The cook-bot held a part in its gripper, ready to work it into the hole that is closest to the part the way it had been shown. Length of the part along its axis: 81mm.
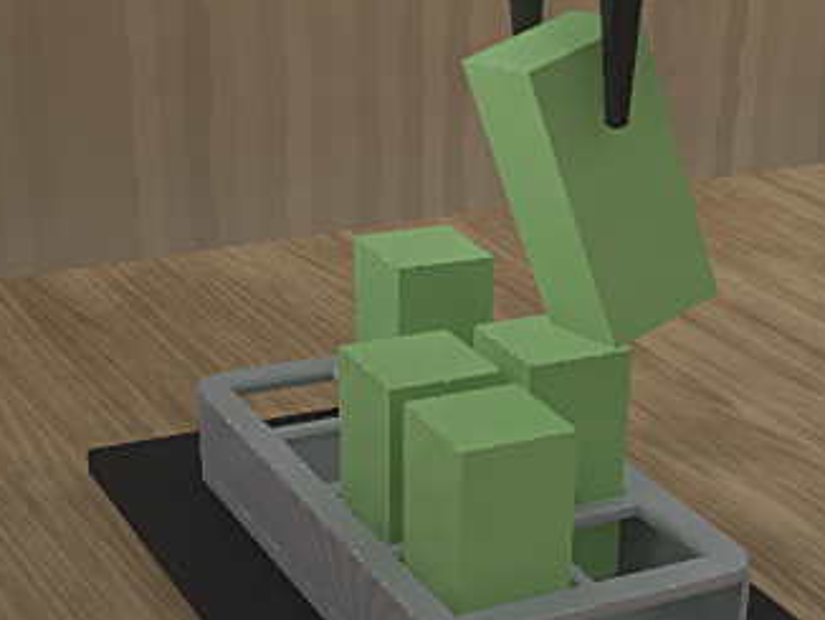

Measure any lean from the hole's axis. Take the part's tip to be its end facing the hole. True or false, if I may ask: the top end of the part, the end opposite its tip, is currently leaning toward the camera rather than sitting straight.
True
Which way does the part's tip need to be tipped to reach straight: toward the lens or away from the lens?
Toward the lens, by 3°.
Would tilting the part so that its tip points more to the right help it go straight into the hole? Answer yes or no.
no
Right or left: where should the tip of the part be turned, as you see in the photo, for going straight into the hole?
left
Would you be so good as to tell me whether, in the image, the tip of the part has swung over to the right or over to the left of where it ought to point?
It has swung 20° over to the right.
